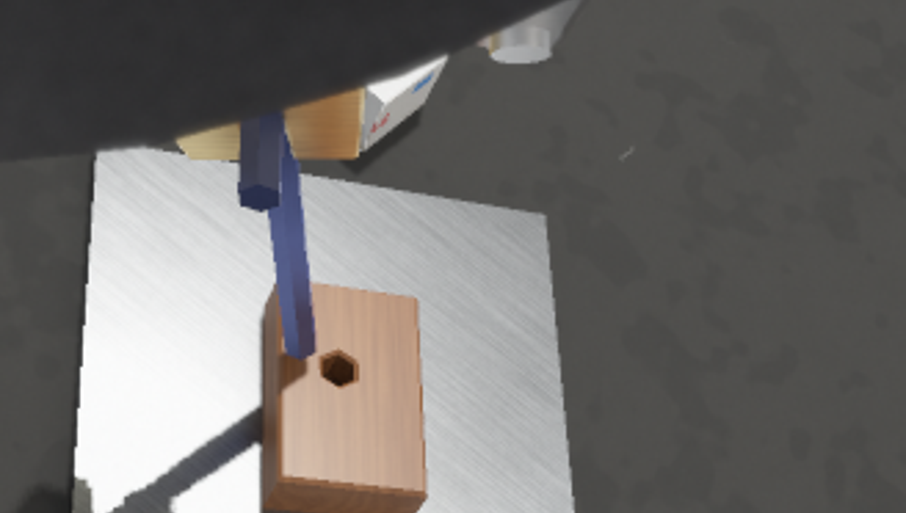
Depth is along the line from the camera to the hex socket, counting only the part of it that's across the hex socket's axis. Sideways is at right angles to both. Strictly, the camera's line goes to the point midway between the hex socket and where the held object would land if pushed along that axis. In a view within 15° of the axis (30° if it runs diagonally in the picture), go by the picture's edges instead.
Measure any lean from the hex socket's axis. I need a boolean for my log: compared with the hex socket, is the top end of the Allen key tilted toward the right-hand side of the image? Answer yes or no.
no
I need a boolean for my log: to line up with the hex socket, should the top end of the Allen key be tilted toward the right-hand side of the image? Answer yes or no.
yes
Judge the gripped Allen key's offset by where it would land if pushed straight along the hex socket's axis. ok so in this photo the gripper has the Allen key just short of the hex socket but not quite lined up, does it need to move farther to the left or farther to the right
farther to the right
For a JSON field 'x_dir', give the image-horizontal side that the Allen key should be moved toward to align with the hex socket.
right
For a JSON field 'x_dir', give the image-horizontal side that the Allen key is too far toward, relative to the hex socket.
left
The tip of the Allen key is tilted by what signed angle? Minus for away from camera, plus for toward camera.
-8°
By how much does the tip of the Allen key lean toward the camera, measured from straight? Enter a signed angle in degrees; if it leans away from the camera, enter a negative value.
-8°
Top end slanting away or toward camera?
toward
